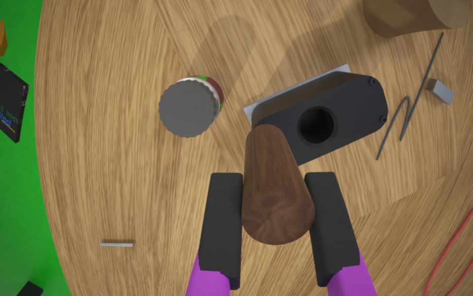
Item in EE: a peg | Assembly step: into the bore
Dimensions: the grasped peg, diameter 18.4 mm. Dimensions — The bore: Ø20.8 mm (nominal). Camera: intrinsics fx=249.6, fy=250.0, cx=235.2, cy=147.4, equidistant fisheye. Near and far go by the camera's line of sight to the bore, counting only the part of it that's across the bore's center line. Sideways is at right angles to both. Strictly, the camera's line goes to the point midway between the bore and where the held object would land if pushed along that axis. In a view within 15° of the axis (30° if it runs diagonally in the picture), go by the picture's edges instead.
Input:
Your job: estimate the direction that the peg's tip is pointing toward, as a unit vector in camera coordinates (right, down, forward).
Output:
[0.05, -0.33, 0.94]
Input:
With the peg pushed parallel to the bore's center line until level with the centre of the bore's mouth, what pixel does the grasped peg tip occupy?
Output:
[262, 127]
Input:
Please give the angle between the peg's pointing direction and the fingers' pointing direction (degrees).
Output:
18
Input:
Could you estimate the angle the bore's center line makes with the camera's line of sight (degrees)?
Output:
21
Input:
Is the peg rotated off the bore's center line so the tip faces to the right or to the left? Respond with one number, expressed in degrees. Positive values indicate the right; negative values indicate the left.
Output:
0
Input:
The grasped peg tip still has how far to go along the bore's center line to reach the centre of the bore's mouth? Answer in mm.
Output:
28.3 mm
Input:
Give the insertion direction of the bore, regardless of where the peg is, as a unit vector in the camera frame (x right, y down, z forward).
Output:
[0.05, -0.33, 0.94]
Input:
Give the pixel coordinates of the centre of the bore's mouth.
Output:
[318, 127]
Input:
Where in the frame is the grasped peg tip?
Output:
[265, 143]
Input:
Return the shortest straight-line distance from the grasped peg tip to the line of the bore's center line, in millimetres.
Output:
31.7
